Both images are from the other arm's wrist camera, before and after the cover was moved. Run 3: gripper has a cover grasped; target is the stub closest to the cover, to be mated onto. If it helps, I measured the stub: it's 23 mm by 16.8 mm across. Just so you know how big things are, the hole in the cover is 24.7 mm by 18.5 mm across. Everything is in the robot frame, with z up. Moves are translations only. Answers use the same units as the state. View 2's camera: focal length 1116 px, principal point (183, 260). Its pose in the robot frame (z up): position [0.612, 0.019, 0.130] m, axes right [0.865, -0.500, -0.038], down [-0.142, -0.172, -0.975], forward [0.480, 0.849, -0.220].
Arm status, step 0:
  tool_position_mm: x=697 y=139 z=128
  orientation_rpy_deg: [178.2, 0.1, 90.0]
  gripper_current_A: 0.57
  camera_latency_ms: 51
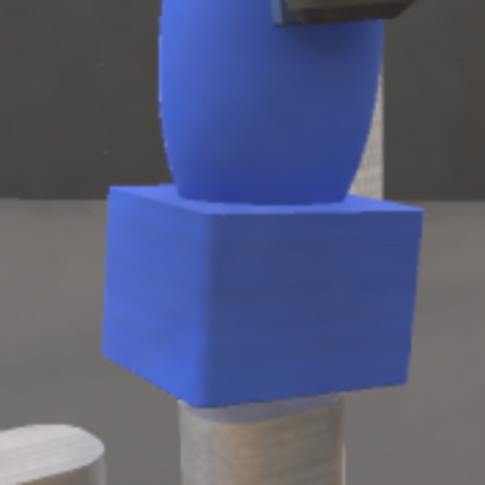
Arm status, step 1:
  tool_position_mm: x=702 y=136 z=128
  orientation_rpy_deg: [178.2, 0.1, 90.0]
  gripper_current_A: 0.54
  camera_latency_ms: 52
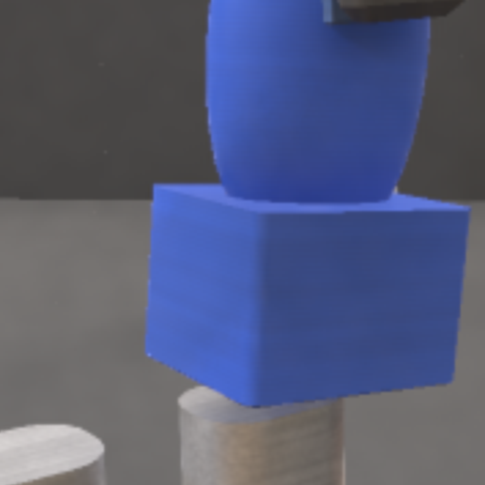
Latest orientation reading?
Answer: [178.2, 0.1, 90.0]
